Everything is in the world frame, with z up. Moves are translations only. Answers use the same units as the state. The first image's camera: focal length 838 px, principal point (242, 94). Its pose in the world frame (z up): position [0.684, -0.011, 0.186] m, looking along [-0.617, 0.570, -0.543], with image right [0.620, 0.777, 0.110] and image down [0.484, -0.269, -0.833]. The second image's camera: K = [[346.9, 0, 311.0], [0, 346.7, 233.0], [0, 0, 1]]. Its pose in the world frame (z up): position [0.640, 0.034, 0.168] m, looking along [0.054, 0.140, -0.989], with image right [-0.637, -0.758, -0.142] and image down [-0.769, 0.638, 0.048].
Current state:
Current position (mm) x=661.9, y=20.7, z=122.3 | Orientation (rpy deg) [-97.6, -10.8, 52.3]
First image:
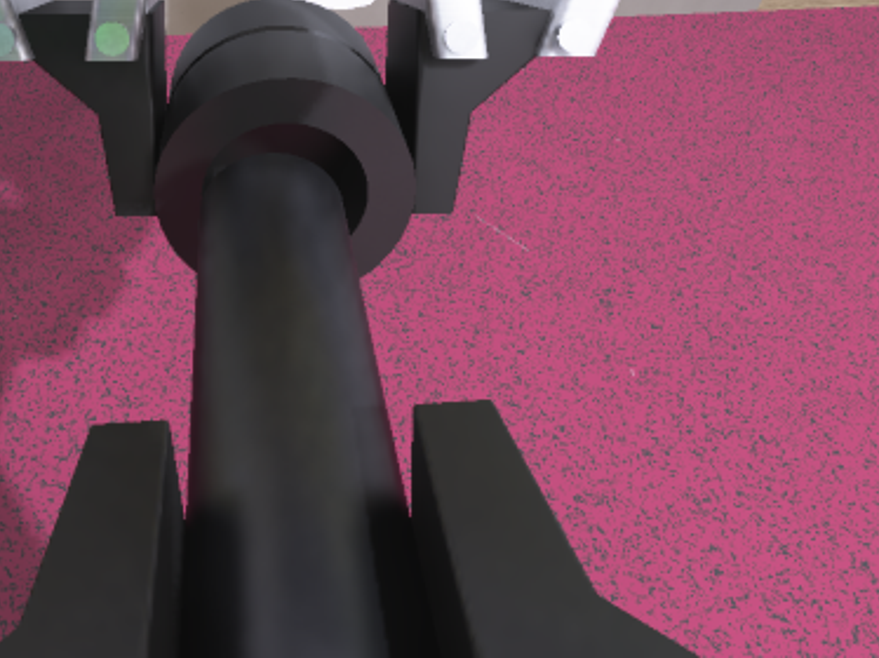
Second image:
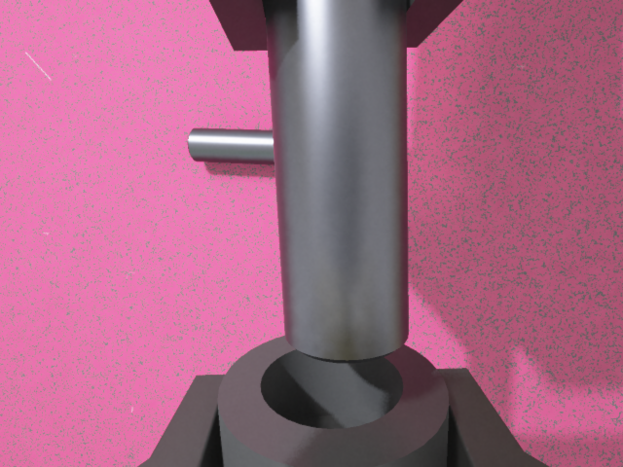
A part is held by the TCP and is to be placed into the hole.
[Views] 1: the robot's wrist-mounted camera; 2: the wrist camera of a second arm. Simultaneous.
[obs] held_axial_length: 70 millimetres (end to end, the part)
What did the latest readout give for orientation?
[-97.6, -10.8, 52.3]
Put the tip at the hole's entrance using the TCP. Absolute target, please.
x=656.8, y=28.4, z=117.2
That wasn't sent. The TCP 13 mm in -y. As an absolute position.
x=661.9, y=7.7, z=122.3
